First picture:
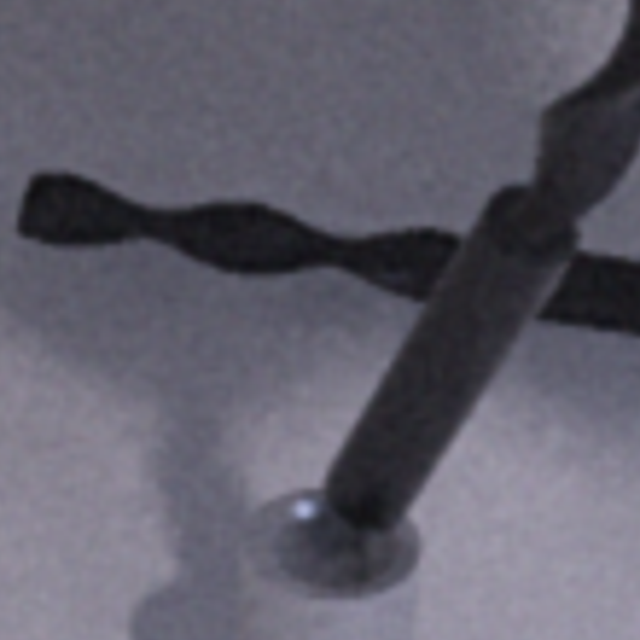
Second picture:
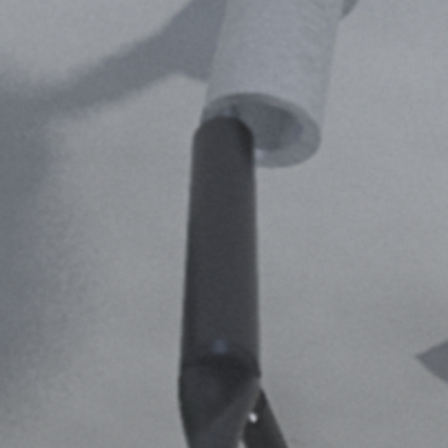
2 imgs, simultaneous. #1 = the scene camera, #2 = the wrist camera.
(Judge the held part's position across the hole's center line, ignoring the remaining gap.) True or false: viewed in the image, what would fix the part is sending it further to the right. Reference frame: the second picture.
True
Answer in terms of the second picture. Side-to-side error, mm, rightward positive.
-4.0 mm
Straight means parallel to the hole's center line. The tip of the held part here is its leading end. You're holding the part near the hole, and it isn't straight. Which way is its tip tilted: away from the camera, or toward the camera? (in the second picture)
away
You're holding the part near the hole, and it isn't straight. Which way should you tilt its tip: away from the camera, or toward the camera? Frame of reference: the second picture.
toward
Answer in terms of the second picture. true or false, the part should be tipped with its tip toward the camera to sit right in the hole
true
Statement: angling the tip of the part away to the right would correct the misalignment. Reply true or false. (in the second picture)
true
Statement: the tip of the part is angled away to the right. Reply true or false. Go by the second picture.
false
